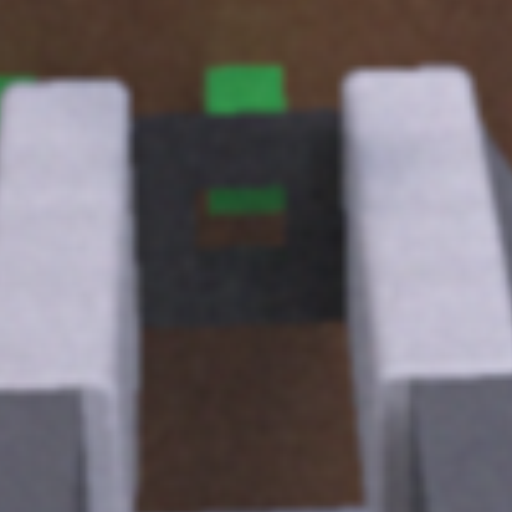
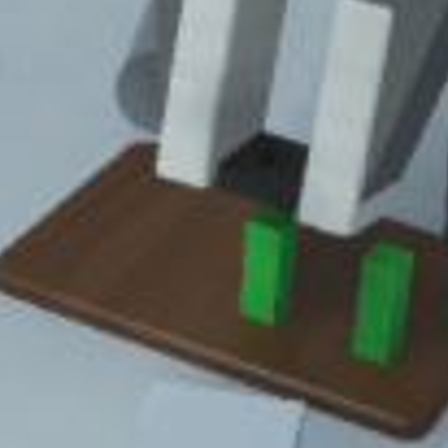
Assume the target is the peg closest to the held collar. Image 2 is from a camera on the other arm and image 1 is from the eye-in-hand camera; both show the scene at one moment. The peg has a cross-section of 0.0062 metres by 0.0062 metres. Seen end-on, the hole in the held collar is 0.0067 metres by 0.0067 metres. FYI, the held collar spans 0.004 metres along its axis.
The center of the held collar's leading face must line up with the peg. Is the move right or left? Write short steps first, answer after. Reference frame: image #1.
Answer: Leading end at (239,206), peg at (248,175)
Gap along the axis ≈ 6.7 mm
Pushed straight on, it lands at (238,176)
Its miss has a component of 10.2 px left
Scale that way ≈ 12.68 px/mm
Offset = 10.2 / 12.68 = 0.8 mm
Final answer: right
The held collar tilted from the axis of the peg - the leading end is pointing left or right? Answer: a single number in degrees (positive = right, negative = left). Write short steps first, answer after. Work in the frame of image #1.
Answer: Leading end at (239,206)
10 mm back along its center line: (240,265)
If it were straight, that would be at (240,255)
The difference has a component of 0.4 px left
At about 13.77 px/mm, that's 0.4 / 13.77 = 0.0 mm
Its tail end leans asin(0.0 / 10) = 0° that way
Final answer: 0
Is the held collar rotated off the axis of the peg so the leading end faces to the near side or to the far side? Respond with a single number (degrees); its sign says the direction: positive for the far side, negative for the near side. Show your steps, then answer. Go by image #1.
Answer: Leading end at (239,206)
10 mm back along its center line: (240,265)
If it were straight, that would be at (240,255)
The difference has a component of 10.2 px to the far side
At about 12.89 px/mm, that's 10.2 / 12.89 = 0.8 mm
Its tail end leans asin(0.8 / 10) = 5° that way, so its leading end points to the near side
Final answer: -5
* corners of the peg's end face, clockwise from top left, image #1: (207,139), (286,136), (289,210), (211,213)
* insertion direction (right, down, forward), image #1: [0.03, -0.26, 0.97]
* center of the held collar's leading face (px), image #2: (279,183)
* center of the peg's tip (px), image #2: (272,217)
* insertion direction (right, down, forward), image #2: [-0.08, 0.83, 0.55]
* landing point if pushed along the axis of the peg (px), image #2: (277,218)
